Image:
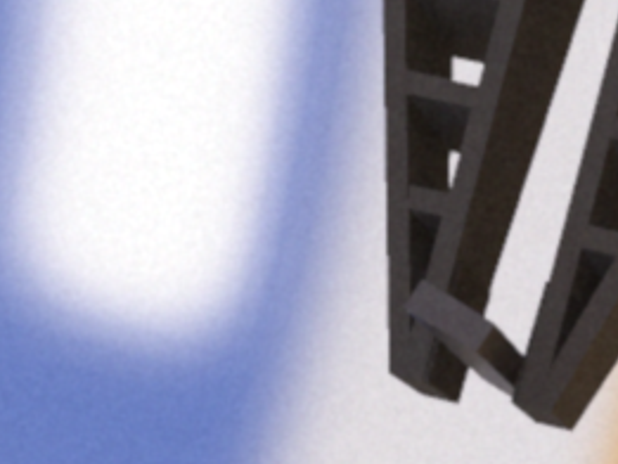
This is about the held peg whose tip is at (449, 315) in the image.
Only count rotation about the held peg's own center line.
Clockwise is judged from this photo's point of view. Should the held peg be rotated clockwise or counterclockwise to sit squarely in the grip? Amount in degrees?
Counterclockwise, 18 deg
